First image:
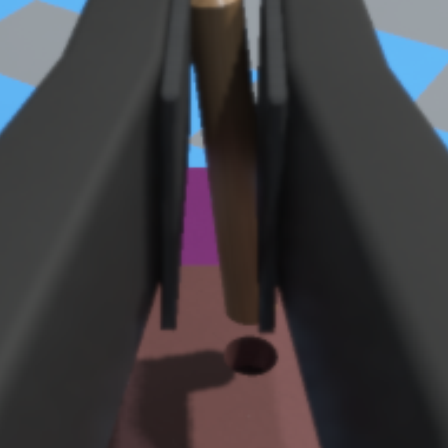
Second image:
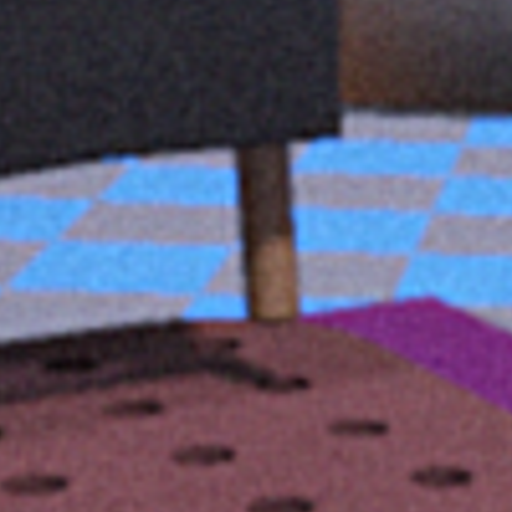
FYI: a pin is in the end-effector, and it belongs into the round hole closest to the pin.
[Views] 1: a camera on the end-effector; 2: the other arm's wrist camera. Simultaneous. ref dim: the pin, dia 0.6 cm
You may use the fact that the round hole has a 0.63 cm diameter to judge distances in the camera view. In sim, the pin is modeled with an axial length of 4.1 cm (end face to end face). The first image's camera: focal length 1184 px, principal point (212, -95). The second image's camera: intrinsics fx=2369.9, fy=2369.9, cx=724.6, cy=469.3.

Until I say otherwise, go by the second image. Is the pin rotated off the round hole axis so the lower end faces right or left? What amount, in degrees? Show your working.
Lower end at (273, 321)
10 mm back along its center line: (267, 227)
If it were straight, that would be at (271, 228)
The difference has a component of 4.4 px left
At about 9.73 px/mm, that's 4.4 / 9.73 = 0.5 mm
Its top leans asin(0.5 / 10) = 3° that way, so its lower end points right
Final answer: 3° right

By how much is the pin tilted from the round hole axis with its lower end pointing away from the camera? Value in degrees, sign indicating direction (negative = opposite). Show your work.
If it were straight, the pin would be seen about 74° from end-on
It's seen about 81° from end-on
Its top leans 81 - 74 = 7° away from the camera, so its lower end points towards the camera
Final answer: -7

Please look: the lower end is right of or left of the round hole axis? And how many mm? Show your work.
Lower end at (273, 321), round hole at (283, 384)
Gap along the axis ≈ 7.1 mm
Pushed straight in, it lands at (275, 385)
Its miss has a component of 8.0 px left
Scale that way ≈ 9.52 px/mm
Offset = 8.0 / 9.52 = 0.8 mm
Final answer: 0.8 mm left
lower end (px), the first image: (251, 312)
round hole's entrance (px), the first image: (250, 355)
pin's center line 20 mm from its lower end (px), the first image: (233, 163)
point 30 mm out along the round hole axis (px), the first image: (259, 135)
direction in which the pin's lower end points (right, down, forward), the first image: [0.11, 0.92, 0.37]
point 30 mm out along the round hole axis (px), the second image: (276, 106)
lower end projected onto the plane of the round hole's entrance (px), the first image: (249, 360)
